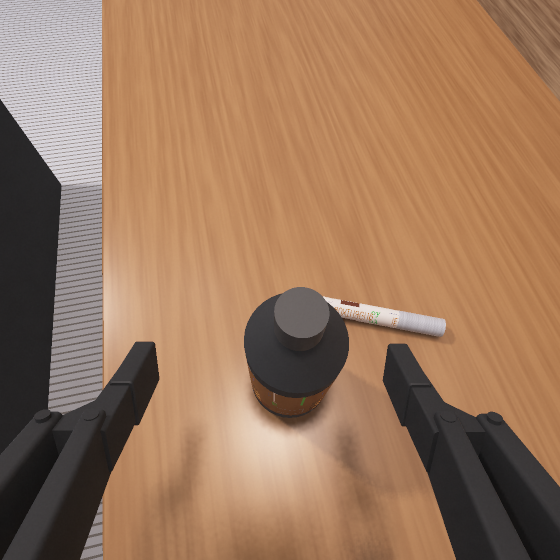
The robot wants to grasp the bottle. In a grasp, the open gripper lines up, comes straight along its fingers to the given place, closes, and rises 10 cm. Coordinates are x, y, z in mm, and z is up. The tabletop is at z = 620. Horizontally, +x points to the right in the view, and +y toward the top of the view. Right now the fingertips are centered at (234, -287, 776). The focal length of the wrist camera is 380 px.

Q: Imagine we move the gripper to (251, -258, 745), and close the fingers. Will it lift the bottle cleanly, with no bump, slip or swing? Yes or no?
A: Yes
